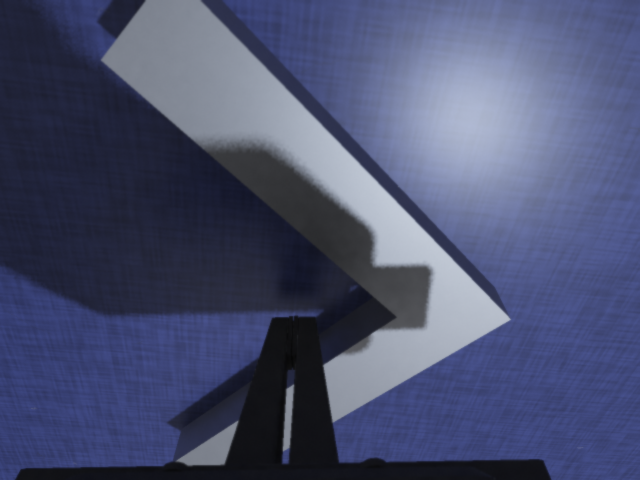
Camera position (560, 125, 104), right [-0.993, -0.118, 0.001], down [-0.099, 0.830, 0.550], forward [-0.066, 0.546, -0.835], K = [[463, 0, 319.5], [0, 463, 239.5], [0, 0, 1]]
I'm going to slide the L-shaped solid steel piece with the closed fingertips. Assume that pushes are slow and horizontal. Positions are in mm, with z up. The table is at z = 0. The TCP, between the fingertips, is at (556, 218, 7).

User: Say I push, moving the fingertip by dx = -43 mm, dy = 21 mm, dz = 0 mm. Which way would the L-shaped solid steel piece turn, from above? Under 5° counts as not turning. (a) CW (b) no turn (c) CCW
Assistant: c
